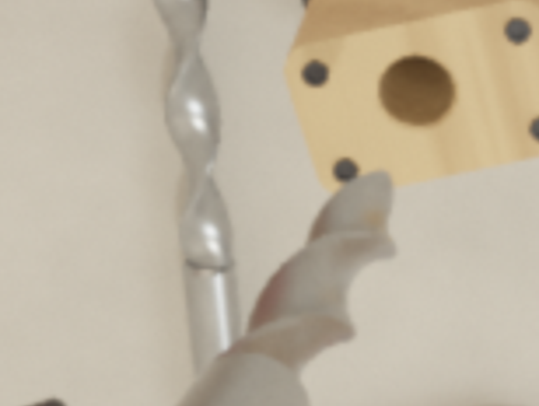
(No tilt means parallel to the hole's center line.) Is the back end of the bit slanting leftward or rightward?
It slants leftward.

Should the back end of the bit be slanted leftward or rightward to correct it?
It should be slanted rightward.

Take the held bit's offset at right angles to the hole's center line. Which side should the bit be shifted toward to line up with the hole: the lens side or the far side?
the lens side

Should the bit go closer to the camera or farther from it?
Closer

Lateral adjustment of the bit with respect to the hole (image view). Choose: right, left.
Right

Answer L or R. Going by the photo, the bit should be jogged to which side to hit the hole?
R

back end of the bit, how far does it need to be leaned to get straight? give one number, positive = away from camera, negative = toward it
+10°

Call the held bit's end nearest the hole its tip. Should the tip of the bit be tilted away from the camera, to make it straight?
No

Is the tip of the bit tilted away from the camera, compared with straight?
Yes
